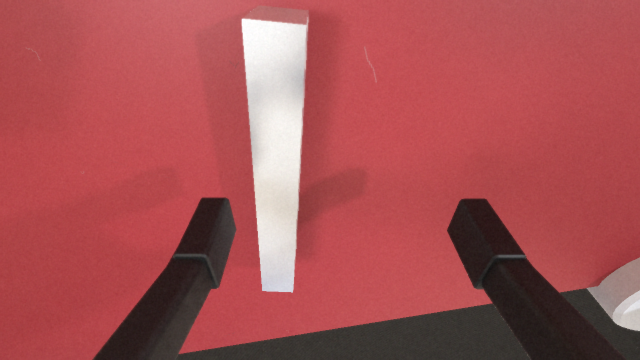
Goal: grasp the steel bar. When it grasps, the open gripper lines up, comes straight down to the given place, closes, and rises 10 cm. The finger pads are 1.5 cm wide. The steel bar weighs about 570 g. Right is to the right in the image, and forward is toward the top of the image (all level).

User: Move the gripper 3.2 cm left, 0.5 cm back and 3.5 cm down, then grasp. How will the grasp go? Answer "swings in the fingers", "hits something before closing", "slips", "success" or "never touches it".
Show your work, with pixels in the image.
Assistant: Open fingertips: (184, 169) and (354, 170)
Their height above the table: 1.0 cm
Way in: clear.
The fingers overlap it by 1.9 cm from their tips.
Width at the pads: 1.8 cm
Once gripped, the pads press on it head-on.
Weight: about 570 g
Center of mass: (280, 183), 0.5 cm horizontally from the middle of where it's gripped
The pads can hold that.
Answer: success

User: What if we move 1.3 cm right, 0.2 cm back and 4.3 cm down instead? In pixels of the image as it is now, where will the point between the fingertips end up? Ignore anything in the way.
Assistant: (364, 155)

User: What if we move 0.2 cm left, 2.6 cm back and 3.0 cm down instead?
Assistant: (331, 210)

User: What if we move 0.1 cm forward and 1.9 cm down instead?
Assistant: (340, 181)
